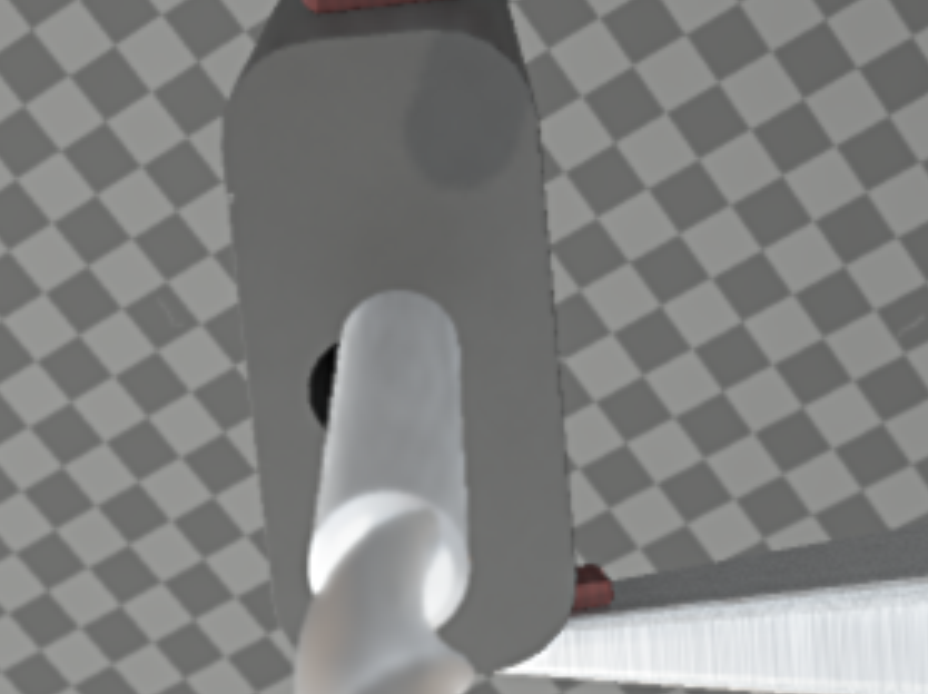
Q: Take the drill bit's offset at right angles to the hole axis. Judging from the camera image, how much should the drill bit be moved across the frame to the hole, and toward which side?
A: 2 mm toward the left

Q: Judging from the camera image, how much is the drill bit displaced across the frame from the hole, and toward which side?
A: 2 mm toward the right

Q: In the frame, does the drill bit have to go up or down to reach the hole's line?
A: It has to go down in the frame.

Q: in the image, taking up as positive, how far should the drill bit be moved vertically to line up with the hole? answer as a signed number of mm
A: -6 mm

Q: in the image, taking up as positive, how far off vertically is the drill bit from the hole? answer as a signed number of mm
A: +6 mm
